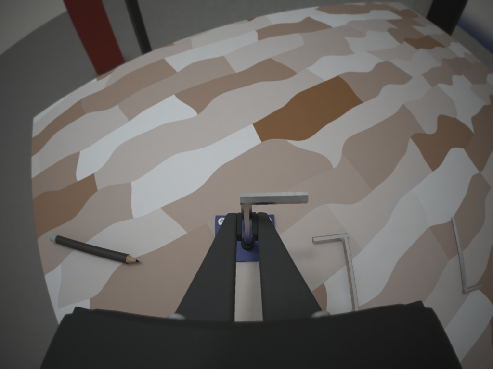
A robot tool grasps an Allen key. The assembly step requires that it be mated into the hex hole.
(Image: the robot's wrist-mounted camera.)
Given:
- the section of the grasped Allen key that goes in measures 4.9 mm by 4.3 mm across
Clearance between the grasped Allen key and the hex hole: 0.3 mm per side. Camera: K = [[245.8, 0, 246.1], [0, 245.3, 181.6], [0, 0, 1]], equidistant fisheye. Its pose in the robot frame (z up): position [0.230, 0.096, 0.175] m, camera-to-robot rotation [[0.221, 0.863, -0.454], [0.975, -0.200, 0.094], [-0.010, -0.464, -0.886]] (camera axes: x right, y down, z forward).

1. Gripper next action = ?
It's lined up and straight, so slide it straight in.

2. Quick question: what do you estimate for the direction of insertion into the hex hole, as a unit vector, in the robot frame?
[0.00, 0.00, -1.00]

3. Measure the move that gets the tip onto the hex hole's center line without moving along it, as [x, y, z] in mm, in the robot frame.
[0.0, 0.0, 0.0]

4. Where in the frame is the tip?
(247, 241)

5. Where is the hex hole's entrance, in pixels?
(247, 241)

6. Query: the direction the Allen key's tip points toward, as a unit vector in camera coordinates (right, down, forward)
[0.01, 0.46, 0.89]

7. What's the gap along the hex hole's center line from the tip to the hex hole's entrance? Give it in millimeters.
Can't tell exactly when looking along the axis: about 0 to 10 mm. A side view would settle it.

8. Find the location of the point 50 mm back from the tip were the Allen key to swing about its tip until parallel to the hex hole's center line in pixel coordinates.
(247, 217)

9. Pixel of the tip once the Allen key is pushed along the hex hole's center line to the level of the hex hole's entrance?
(247, 241)

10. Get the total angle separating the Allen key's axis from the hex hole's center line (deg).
0 degrees
